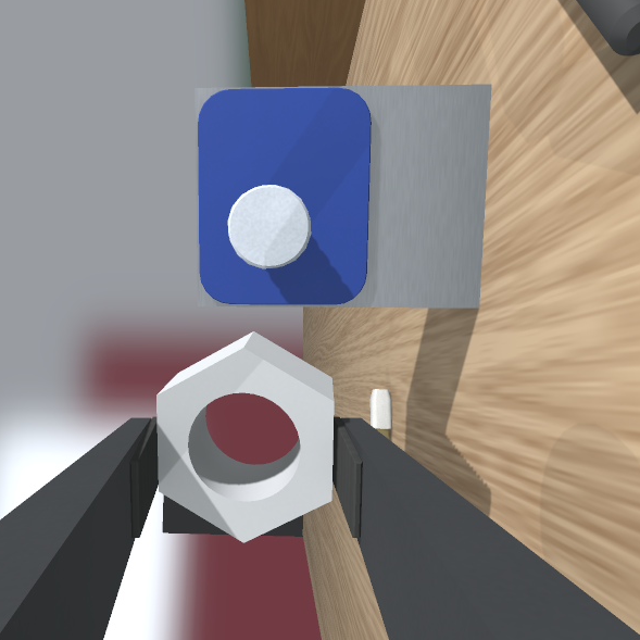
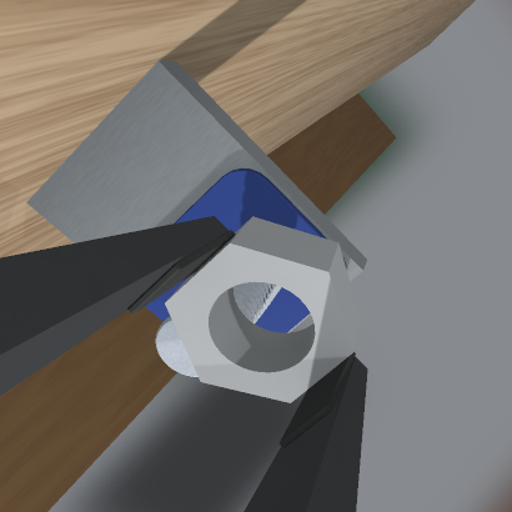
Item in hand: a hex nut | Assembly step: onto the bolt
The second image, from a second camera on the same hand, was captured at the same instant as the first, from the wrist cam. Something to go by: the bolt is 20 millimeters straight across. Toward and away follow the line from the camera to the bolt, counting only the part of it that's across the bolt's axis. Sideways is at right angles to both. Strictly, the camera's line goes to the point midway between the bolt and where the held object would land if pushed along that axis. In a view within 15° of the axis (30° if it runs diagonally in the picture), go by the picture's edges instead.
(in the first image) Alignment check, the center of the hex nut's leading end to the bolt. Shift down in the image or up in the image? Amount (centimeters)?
4.0 cm up
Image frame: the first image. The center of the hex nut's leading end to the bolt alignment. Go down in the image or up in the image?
Up
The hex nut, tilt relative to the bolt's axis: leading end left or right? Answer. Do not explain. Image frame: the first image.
Right
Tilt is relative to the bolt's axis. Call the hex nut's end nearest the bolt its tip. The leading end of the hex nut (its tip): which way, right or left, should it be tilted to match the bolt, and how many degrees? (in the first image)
Left, 4°
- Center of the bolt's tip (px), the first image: [269, 226]
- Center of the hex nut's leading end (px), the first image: [253, 418]
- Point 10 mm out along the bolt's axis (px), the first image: [268, 226]
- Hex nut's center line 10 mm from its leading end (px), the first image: [248, 434]
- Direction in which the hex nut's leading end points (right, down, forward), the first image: [0.12, -0.15, 0.98]
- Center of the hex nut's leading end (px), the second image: [280, 293]
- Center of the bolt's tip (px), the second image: [191, 347]
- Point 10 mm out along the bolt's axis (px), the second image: [174, 365]
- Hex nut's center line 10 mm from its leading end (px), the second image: [270, 313]
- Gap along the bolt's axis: 1.9 cm
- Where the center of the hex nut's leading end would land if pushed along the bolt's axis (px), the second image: [300, 265]
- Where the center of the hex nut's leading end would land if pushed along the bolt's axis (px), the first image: [256, 393]
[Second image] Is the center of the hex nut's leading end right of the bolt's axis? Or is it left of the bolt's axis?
Right
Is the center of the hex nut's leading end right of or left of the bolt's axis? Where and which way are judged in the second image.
Right
